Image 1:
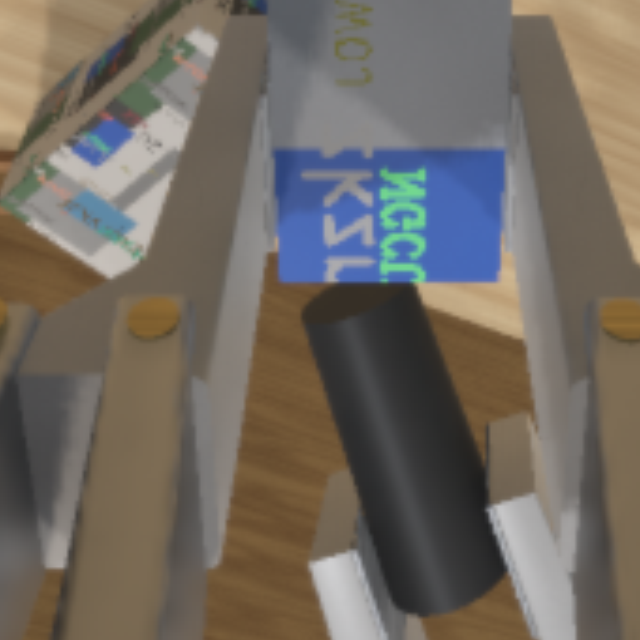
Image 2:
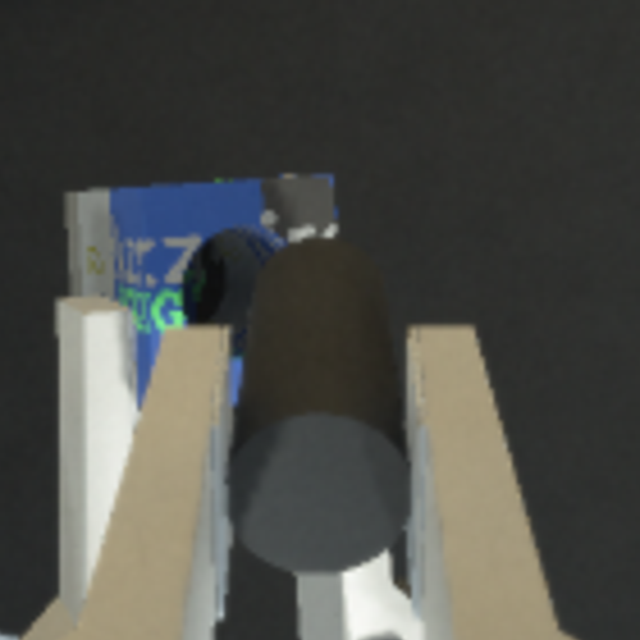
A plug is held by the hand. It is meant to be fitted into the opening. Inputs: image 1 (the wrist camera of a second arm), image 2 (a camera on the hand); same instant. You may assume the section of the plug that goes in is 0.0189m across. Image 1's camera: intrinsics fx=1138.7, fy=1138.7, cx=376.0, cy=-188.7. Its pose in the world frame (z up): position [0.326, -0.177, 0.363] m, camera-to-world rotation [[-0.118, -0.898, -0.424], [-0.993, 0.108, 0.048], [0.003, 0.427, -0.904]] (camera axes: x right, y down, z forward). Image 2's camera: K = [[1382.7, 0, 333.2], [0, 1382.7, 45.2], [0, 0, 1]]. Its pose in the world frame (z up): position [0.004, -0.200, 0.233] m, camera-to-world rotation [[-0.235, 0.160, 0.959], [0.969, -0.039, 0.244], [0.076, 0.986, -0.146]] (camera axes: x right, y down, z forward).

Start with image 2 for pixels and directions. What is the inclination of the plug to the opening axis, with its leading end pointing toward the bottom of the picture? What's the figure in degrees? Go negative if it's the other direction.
-29
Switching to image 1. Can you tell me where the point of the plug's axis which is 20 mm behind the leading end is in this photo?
x=401, y=422
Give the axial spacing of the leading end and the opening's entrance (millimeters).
17.4
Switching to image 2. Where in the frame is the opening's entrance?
x=244, y=292
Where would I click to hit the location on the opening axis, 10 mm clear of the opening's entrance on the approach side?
x=265, y=296
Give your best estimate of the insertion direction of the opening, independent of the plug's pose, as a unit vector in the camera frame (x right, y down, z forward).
[-0.35, 0.11, 0.93]
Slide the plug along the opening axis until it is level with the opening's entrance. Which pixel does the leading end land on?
x=279, y=290
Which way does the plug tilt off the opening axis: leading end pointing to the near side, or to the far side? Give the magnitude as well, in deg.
15° to the far side
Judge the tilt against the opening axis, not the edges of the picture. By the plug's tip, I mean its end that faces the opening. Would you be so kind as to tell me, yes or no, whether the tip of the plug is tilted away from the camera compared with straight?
Yes
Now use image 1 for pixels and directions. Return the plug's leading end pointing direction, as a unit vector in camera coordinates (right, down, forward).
[-0.34, -0.94, 0.06]
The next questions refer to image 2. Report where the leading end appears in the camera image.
x=319, y=297
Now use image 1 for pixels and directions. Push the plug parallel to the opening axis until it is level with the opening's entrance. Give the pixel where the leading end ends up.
x=354, y=202
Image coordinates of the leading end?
x=356, y=293
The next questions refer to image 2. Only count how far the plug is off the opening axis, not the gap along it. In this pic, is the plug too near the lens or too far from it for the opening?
Too far
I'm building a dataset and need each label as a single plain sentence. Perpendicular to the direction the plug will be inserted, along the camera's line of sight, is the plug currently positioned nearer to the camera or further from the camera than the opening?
It is positioned further from the camera.
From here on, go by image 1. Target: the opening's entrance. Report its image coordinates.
x=390, y=202
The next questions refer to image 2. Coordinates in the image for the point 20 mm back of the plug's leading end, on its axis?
x=319, y=379
